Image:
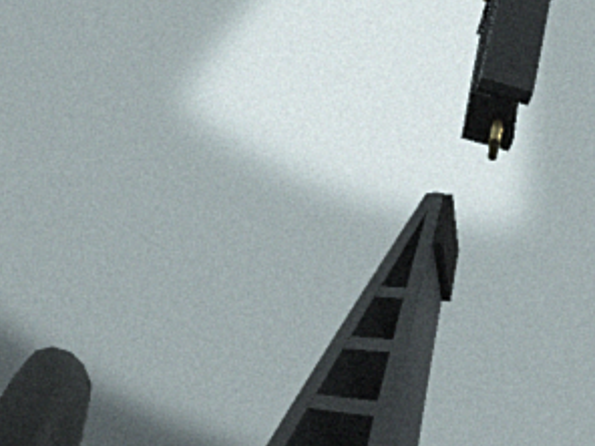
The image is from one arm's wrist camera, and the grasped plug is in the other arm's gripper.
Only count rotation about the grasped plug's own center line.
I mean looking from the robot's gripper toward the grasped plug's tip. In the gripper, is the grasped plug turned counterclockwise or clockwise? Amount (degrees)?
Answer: Clockwise, 10°
